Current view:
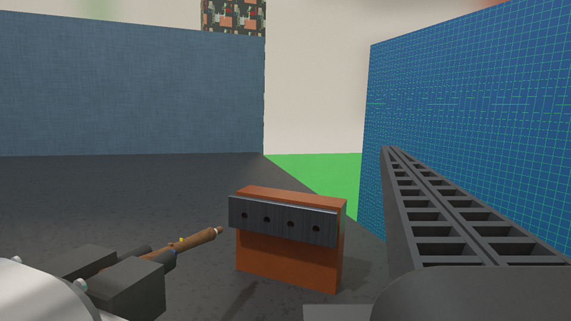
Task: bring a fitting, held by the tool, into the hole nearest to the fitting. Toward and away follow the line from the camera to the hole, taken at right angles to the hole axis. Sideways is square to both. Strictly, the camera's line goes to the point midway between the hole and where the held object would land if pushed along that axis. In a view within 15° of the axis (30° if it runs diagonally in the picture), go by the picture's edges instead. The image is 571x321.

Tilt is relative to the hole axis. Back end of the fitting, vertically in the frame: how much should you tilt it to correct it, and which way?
6°, down

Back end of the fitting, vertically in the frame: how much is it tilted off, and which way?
6°, up

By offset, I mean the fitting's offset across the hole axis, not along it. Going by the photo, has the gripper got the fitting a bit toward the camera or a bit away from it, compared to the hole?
A bit away from the camera, 4 mm.

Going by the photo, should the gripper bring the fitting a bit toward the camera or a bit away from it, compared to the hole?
A bit toward the camera, 4 mm.

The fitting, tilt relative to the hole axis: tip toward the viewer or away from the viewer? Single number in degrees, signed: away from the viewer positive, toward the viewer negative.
+5

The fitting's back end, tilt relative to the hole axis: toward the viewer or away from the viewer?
Toward
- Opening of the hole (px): (244, 215)
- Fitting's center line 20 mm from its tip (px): (202, 237)
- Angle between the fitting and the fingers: 7°
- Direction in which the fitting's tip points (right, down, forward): [0.36, -0.03, 0.93]
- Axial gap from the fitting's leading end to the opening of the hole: 25 mm
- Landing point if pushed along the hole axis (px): (240, 217)
